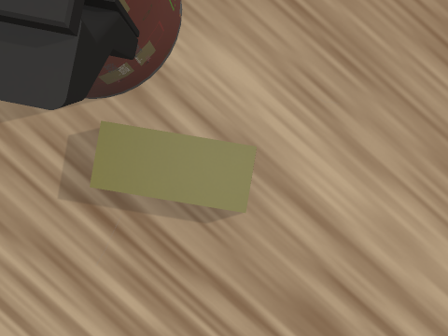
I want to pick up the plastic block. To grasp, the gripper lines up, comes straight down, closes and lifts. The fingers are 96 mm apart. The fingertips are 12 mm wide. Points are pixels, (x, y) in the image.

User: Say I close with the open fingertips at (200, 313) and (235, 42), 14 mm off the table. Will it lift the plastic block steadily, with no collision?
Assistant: Yes
